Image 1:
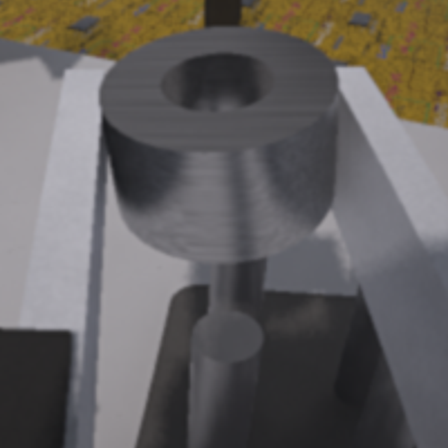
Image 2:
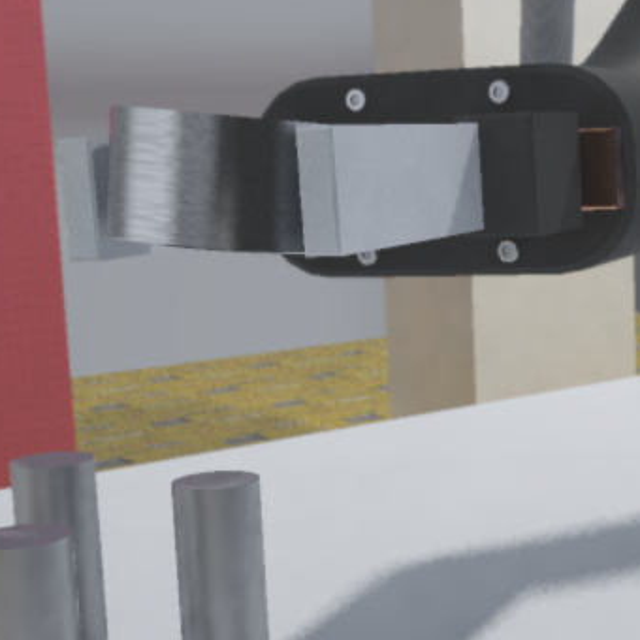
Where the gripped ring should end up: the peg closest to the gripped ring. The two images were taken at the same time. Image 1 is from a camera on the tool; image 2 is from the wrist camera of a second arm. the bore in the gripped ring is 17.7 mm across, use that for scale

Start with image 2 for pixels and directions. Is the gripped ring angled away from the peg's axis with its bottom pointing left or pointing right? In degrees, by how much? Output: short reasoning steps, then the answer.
Bottom at [221, 242]
20 mm back along its center line: [228, 121]
If it were straight, that would be at [214, 121]
The difference has a component of 13.5 px right
At about 6.22 px/mm, that's 13.5 / 6.22 = 2.2 mm
Its rear end leans asin(2.2 / 20) = 6° that way, so its bottom points left
Answer: 6 degrees left
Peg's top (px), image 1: [227, 335]
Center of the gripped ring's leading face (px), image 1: [225, 186]
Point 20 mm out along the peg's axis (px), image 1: [233, 265]
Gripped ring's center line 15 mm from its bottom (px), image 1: [220, 113]
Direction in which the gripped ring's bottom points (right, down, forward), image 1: [0.13, 0.87, 0.48]
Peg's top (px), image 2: [215, 479]
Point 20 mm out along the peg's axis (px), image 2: [208, 364]
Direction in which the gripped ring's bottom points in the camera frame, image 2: [-0.09, 0.99, 0.14]
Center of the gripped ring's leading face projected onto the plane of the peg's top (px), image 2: [236, 477]
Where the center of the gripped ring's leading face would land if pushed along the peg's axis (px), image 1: [215, 344]
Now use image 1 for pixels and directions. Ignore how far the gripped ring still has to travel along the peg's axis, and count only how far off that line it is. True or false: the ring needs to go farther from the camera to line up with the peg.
True
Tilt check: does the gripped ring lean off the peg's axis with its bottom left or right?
Right
